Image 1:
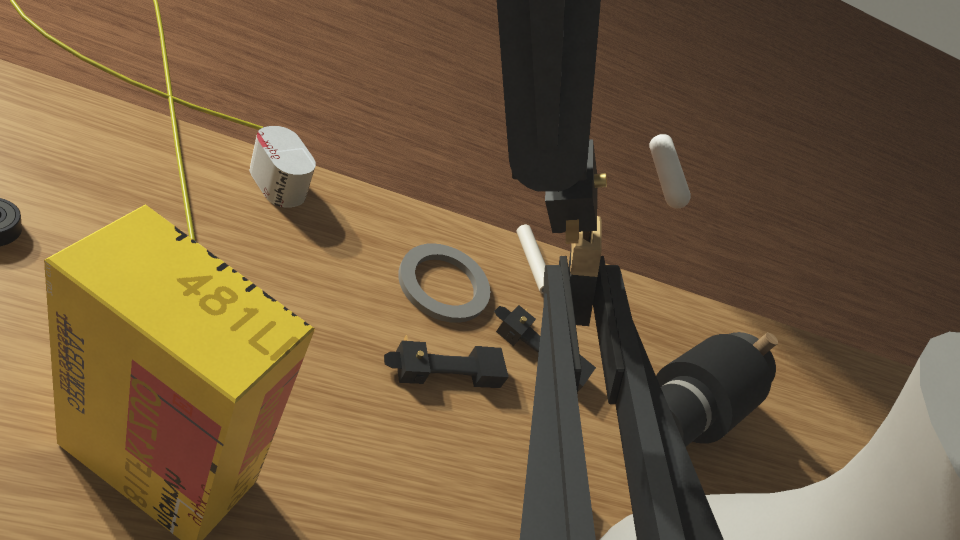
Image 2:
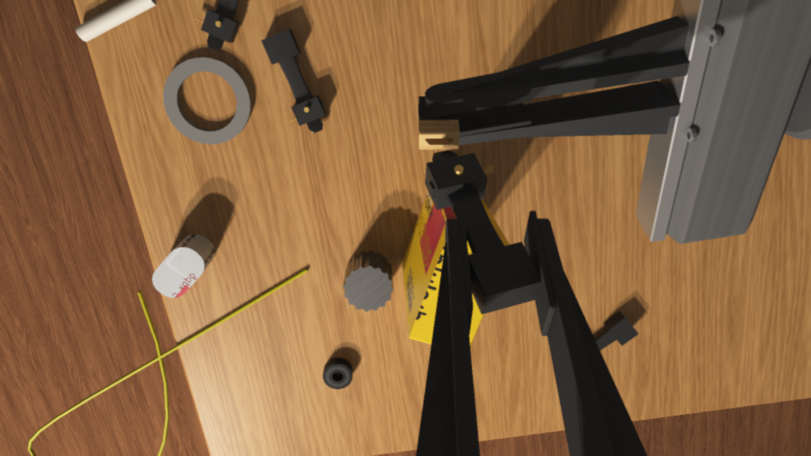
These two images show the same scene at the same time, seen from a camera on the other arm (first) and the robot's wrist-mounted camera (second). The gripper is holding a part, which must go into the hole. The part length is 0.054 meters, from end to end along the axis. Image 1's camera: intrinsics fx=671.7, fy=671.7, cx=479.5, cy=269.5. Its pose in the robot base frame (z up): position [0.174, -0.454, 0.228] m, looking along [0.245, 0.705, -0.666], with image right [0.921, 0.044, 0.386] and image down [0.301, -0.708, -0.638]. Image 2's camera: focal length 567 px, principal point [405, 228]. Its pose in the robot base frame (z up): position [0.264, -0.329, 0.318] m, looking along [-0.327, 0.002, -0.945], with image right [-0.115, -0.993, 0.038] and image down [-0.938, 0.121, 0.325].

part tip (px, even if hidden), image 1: [578, 222]
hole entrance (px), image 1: [588, 230]
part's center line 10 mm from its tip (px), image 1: [573, 193]
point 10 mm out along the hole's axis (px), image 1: [593, 192]
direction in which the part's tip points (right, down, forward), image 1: [0.22, 0.54, 0.81]
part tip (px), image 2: [441, 152]
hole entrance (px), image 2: [439, 141]
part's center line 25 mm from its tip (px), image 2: [470, 213]
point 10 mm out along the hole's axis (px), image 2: [440, 160]
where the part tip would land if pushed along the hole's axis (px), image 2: [441, 148]
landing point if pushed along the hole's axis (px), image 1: [577, 231]
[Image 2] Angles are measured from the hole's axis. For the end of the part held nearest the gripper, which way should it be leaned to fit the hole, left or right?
left
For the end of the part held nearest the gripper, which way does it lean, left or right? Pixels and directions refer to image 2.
right
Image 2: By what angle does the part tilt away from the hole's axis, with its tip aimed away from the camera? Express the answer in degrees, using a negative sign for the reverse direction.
-13
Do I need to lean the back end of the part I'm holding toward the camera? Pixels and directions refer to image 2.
Yes.
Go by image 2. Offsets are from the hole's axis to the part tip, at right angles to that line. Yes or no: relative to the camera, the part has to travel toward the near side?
Yes
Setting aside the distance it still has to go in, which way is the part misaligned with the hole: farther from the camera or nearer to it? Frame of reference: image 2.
Farther
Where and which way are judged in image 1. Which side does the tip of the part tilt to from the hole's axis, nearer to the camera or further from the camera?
further
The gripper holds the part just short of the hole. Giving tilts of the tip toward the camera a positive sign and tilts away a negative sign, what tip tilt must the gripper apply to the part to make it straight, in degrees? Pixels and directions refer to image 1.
+19°
